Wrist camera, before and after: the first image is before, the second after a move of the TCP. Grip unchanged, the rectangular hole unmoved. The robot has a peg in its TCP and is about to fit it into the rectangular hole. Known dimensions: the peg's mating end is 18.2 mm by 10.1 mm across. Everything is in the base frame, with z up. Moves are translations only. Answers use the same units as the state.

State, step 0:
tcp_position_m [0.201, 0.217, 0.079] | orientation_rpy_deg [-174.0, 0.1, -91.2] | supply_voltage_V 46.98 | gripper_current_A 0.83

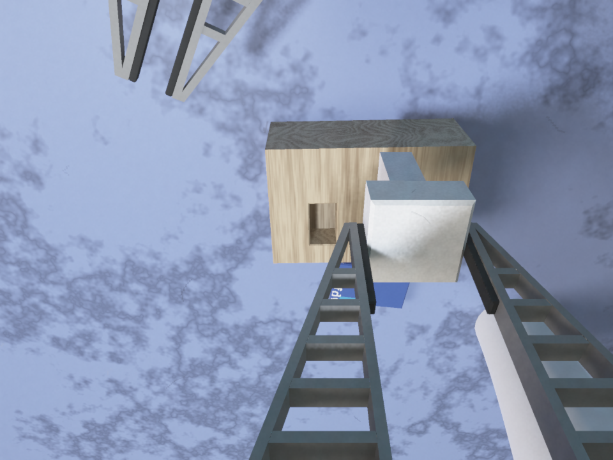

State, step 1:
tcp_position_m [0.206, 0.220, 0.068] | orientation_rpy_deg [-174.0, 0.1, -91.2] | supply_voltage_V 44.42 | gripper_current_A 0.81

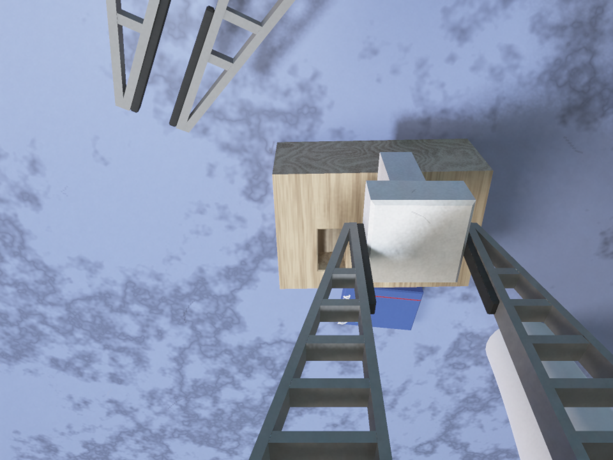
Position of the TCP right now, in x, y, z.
[0.206, 0.220, 0.068]

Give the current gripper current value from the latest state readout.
0.81 A

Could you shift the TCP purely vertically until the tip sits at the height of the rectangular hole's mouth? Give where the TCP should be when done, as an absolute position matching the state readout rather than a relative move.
[0.206, 0.220, 0.063]
